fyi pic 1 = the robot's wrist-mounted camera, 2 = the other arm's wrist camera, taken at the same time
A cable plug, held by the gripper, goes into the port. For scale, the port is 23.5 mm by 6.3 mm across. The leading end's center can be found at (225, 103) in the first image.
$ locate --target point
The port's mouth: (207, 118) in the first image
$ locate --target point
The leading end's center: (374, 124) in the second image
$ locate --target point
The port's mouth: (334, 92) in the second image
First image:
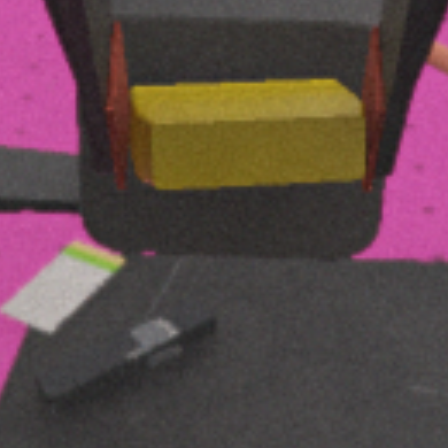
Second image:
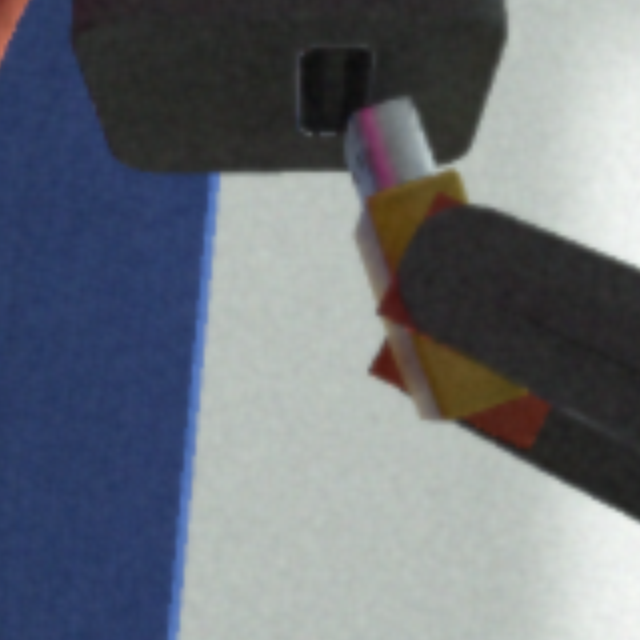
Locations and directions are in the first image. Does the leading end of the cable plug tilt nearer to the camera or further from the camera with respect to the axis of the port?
Further
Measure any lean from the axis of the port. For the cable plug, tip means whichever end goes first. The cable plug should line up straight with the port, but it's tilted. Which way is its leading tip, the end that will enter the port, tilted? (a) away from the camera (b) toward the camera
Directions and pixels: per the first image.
a
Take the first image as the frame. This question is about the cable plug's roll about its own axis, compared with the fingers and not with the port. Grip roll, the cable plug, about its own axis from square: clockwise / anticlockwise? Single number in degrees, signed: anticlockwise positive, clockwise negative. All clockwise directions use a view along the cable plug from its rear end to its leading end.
+1
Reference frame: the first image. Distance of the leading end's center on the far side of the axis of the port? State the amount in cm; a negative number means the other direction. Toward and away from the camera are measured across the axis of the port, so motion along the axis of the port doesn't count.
-0.38
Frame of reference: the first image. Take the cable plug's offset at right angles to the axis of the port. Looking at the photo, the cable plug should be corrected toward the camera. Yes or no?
No
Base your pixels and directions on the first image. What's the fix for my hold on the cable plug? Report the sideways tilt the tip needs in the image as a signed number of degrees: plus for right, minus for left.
8°
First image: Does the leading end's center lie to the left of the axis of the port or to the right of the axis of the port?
Right
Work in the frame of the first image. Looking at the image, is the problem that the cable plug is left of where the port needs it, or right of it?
It's right of it.
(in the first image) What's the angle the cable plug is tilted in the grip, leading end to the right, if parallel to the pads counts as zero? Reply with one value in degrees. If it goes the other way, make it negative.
-9
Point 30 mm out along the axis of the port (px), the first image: (199, 243)
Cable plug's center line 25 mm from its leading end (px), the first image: (255, 146)
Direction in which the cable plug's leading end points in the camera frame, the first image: [-0.13, -0.20, 0.97]
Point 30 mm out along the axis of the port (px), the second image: (342, 412)
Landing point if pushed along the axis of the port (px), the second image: (373, 100)
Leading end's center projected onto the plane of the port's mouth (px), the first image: (226, 94)
